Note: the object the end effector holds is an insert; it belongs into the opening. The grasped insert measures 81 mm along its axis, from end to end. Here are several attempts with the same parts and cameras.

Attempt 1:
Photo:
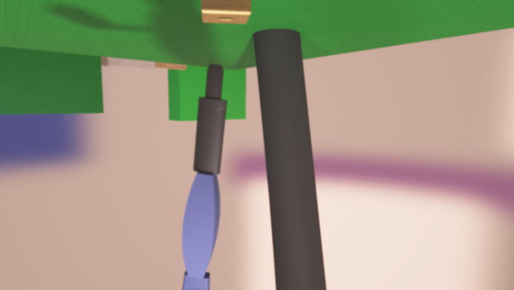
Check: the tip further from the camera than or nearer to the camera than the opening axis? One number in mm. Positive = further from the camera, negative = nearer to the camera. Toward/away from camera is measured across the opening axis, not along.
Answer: -2.9

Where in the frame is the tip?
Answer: (216, 64)

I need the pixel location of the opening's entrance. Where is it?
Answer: (225, 18)

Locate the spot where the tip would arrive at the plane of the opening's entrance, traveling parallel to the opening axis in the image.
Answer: (215, 14)

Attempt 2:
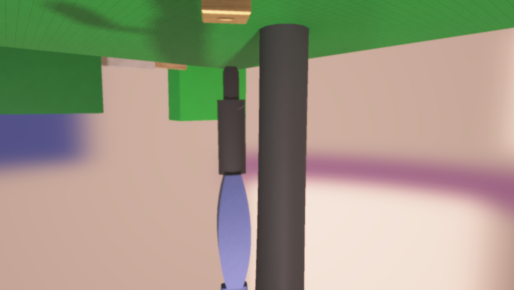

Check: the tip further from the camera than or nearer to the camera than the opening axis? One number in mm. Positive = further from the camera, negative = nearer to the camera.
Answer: 0.1

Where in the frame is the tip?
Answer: (230, 66)

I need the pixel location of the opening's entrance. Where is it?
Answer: (225, 18)

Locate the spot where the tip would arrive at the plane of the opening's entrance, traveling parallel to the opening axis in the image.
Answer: (230, 18)

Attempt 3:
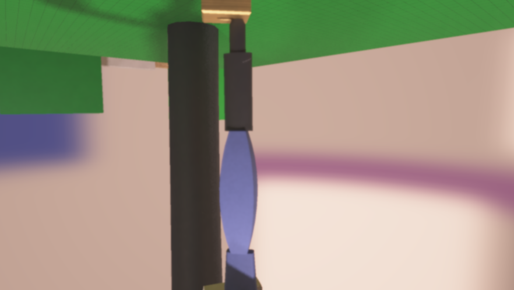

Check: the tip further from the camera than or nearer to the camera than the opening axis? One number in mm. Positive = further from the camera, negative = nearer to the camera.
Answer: -0.2

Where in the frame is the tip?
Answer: (237, 19)

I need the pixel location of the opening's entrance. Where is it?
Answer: (225, 18)

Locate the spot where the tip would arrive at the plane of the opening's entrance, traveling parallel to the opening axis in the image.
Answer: (237, 18)

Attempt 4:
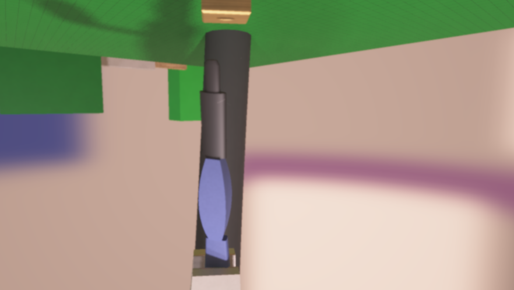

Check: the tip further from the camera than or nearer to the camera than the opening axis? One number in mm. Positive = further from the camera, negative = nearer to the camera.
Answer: -0.1

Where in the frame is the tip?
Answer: (212, 59)

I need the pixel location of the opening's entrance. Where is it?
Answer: (225, 18)

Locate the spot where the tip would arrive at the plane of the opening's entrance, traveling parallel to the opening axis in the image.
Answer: (211, 18)

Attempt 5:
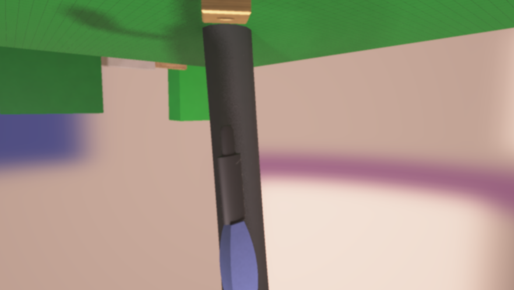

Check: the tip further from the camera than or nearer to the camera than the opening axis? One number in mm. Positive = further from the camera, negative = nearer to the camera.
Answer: 4.0

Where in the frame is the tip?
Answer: (226, 125)

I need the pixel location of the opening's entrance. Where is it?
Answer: (225, 18)

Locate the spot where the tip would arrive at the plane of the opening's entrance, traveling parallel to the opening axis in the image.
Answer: (225, 23)

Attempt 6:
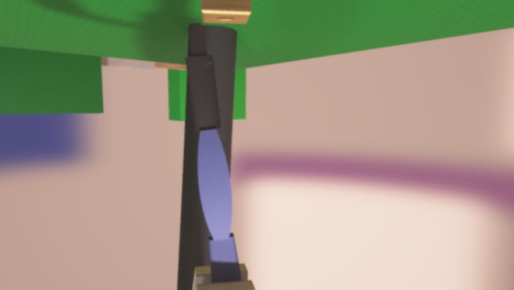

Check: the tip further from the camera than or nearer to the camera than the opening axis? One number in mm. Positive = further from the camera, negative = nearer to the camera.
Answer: 3.8

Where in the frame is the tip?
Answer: (195, 23)

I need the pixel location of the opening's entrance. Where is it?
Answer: (225, 18)

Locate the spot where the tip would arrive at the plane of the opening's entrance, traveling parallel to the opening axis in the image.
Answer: (195, 22)

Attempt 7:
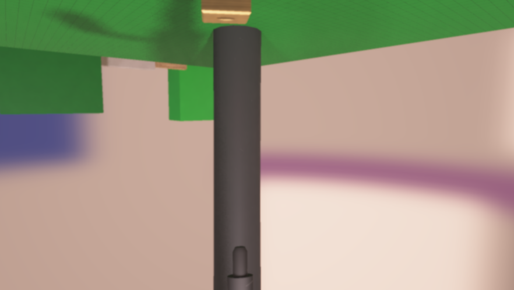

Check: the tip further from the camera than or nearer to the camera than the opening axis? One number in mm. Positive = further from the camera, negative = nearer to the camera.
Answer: 1.8

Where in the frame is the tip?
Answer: (239, 246)

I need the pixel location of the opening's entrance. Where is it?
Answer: (225, 18)

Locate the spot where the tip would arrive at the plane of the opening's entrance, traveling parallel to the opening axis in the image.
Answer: (238, 21)

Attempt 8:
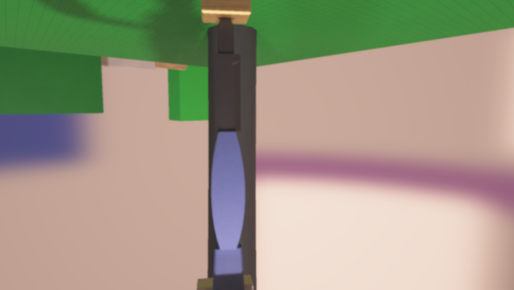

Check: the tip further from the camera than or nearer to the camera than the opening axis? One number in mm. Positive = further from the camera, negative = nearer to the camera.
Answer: 0.0

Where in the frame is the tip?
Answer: (225, 20)

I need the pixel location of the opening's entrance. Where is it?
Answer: (225, 18)

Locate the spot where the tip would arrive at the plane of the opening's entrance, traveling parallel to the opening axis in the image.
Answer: (225, 18)
